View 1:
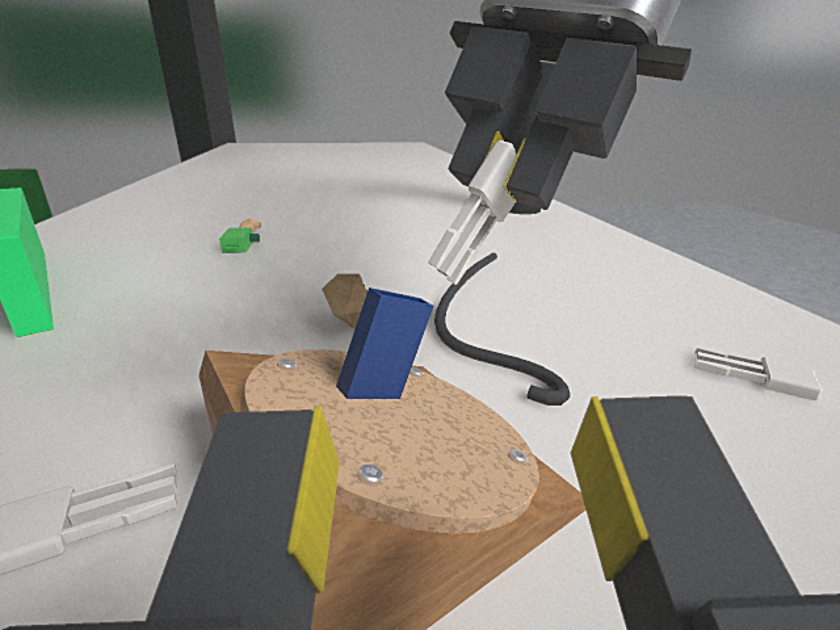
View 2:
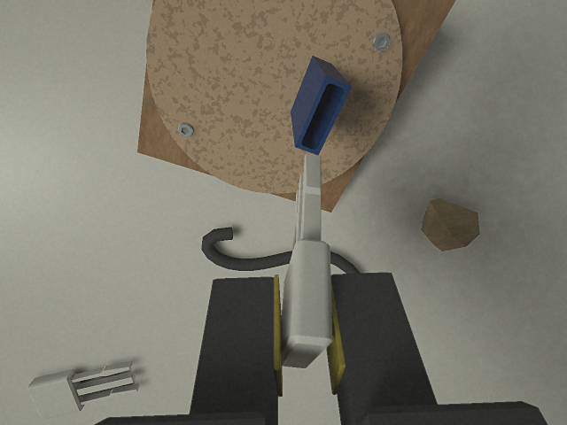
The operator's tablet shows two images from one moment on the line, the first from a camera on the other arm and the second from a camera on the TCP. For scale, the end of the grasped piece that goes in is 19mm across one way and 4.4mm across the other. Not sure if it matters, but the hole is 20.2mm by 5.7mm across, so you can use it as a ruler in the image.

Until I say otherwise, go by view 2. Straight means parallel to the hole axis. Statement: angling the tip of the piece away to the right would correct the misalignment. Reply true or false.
false

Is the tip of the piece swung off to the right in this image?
Yes.

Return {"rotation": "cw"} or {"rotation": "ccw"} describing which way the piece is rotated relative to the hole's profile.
{"rotation": "ccw"}

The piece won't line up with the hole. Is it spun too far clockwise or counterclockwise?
It's spun 14° too far counterclockwise.

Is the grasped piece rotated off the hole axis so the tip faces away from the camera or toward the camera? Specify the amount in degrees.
14° toward

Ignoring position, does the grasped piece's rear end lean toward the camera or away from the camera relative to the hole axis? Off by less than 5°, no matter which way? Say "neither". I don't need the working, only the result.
Away

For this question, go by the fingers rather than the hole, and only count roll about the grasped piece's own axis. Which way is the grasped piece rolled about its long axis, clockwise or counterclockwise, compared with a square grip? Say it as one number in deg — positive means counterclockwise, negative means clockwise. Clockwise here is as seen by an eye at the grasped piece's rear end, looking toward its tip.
-8

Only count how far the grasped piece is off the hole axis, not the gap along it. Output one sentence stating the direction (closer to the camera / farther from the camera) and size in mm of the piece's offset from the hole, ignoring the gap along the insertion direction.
The piece is 11.7 mm farther from the camera.

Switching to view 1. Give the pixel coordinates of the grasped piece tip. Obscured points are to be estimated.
(442, 273)

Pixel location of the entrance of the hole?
(402, 296)

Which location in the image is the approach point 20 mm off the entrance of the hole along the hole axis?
(421, 241)

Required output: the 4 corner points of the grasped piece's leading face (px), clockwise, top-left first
(427, 262), (436, 267), (456, 284), (448, 280)

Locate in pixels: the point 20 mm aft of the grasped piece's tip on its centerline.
(471, 227)

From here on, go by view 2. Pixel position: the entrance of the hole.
(321, 118)

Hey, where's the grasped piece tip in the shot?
(307, 176)

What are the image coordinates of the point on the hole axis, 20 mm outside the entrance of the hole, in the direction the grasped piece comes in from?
(331, 145)

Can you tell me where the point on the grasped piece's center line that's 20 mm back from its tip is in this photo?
(305, 231)

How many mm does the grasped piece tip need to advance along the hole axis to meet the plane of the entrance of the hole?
11.2 mm

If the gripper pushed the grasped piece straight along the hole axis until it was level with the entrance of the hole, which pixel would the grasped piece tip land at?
(304, 159)

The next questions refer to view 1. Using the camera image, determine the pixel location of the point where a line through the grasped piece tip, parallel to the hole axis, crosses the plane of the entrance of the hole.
(432, 302)

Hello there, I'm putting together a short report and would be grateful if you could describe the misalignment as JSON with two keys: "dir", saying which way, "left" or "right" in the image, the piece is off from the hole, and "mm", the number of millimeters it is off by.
{"dir": "right", "mm": 10.7}

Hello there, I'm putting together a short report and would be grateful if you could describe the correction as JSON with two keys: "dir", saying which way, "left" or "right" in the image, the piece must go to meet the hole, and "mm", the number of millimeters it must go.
{"dir": "left", "mm": 10.7}
